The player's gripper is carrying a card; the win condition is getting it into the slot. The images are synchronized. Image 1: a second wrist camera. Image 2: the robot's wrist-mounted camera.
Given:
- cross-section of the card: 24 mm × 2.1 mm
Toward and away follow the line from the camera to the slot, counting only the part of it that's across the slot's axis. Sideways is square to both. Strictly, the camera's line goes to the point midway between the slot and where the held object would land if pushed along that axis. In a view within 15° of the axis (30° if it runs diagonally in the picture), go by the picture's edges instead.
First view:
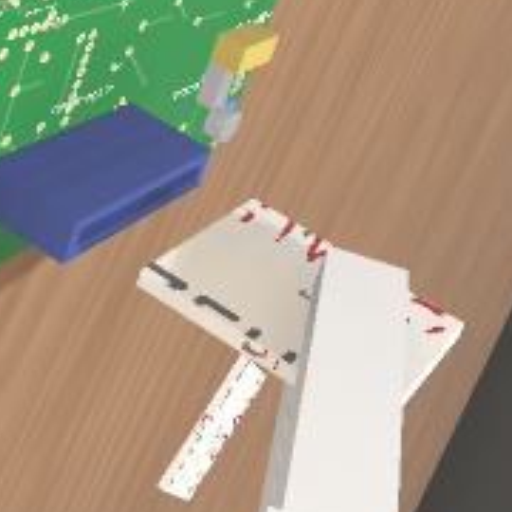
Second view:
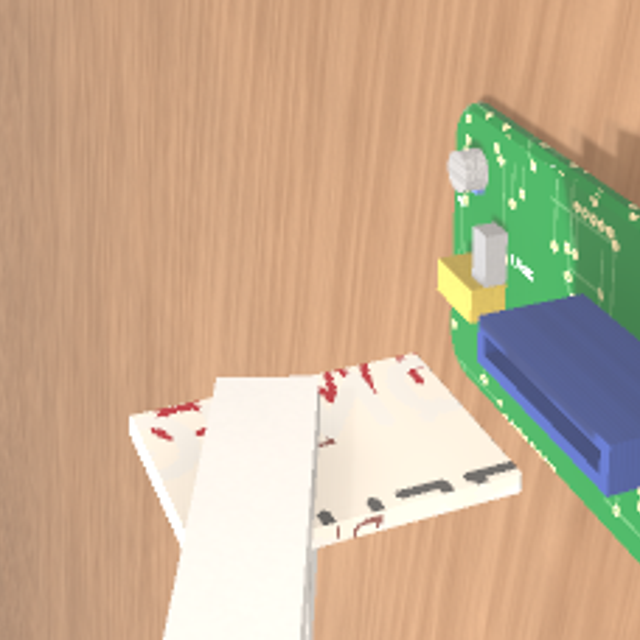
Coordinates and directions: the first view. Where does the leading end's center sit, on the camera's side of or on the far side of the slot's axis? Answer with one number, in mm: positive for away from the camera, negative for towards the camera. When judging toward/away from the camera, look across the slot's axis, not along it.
0
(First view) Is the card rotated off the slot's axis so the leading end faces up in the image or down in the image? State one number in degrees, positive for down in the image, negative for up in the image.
0
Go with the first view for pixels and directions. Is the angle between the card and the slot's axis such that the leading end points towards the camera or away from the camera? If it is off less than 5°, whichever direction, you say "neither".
neither
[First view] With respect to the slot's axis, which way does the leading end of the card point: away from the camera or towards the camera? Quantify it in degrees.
0°
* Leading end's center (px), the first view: (198, 237)
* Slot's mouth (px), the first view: (143, 202)
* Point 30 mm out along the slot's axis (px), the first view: (347, 328)
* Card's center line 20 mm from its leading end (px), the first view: (335, 322)
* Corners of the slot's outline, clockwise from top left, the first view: (81, 229), (201, 163), (196, 179), (75, 247)
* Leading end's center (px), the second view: (465, 417)
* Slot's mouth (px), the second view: (537, 399)
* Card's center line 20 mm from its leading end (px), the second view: (281, 462)
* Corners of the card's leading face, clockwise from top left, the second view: (416, 352), (523, 472), (522, 491), (416, 369)
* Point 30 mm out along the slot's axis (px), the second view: (266, 463)
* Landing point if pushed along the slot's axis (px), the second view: (538, 399)
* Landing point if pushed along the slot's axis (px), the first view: (142, 202)
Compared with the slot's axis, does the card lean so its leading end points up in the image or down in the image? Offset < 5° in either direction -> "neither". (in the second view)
neither
